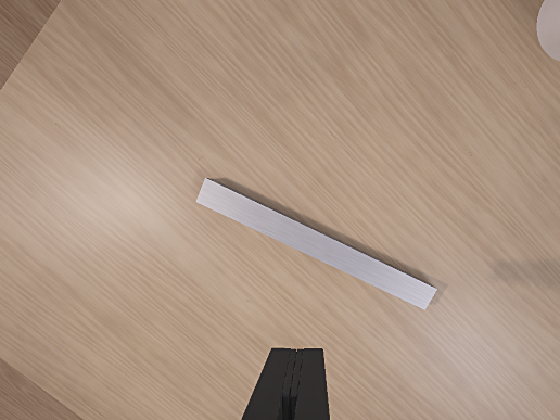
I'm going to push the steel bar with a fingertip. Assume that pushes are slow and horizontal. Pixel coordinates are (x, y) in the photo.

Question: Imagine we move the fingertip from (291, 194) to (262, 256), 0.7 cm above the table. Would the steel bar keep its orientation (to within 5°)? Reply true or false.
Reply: false

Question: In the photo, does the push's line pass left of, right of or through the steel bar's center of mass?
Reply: Left of it

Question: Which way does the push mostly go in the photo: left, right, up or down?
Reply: down
